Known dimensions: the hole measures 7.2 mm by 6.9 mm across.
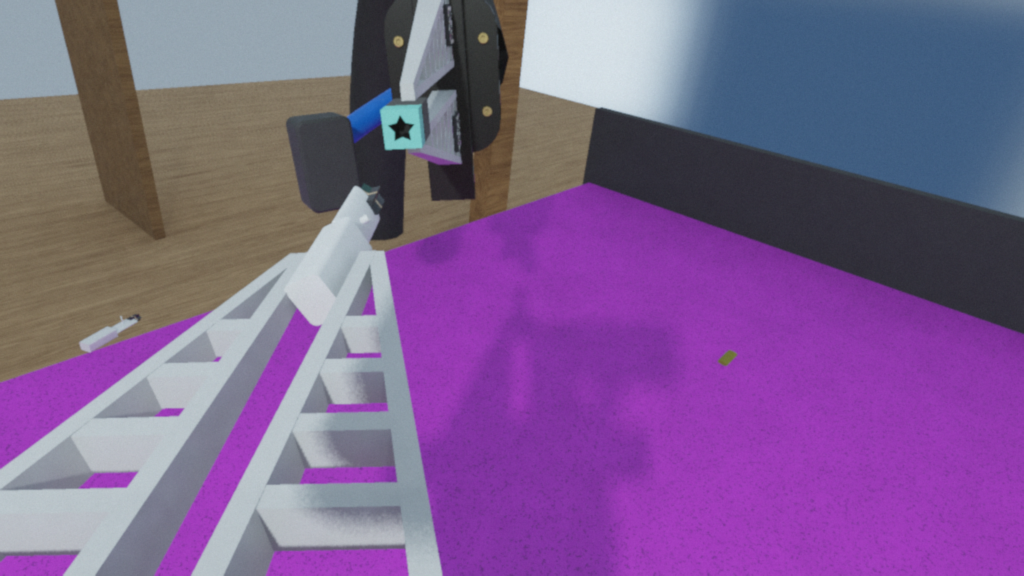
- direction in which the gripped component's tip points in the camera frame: [0.00, -0.53, 0.85]
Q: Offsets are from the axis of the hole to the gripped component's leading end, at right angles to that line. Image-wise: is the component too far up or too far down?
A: Too far down
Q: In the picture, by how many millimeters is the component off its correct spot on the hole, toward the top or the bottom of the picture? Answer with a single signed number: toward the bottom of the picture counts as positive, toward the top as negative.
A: +13.1 mm
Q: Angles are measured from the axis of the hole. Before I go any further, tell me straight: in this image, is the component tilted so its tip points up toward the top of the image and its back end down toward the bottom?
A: Yes
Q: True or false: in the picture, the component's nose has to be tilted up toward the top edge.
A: False
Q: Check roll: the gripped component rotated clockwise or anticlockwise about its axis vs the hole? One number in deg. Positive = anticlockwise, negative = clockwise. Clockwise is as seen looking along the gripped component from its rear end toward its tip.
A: 24.6
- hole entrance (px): (401, 129)
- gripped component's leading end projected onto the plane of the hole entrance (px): (385, 175)
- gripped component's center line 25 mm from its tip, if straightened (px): (349, 227)
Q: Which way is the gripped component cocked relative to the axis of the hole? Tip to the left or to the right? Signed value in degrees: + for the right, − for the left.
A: 1.3
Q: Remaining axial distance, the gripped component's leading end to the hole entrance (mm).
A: Unclear from nearly end-on: about 5 to 23 mm. A side view would settle it.
